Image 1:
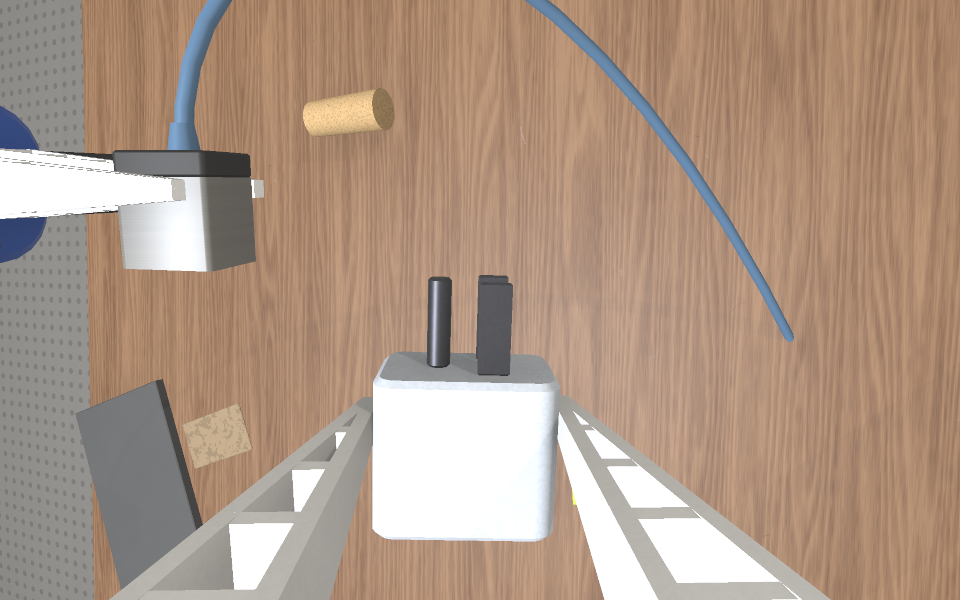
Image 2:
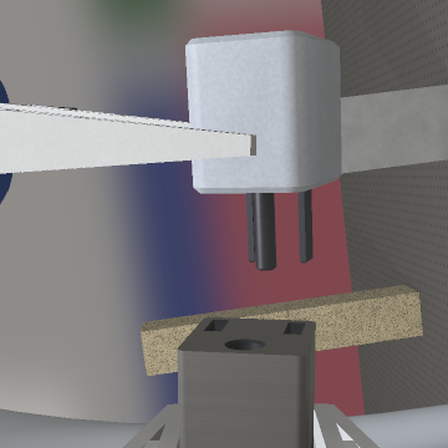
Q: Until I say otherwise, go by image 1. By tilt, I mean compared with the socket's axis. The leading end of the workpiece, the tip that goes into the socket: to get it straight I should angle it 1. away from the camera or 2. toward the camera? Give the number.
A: 2

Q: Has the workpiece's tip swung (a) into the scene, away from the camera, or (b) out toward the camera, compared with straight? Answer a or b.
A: a

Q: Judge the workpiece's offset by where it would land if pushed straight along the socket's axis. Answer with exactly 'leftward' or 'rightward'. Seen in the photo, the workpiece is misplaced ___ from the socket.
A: rightward

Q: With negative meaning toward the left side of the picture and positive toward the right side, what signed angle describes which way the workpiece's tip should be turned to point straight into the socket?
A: -2°

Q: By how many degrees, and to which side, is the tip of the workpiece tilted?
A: 2° to the right

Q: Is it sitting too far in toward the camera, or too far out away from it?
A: Too far in toward the camera
